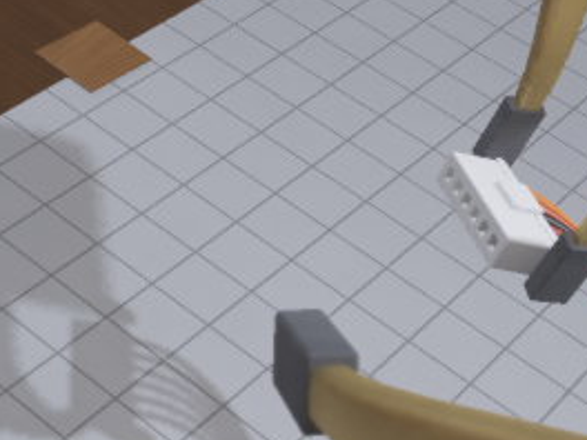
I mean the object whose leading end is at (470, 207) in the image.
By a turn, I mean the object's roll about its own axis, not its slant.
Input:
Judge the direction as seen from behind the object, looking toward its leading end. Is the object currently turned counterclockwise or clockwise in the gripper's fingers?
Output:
clockwise

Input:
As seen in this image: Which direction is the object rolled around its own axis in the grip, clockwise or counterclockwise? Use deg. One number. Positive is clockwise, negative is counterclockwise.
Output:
-11

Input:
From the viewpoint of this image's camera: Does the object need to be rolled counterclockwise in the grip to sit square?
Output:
no

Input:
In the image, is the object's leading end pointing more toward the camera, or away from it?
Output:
toward

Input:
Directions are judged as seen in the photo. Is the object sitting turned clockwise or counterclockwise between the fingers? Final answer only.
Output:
counterclockwise
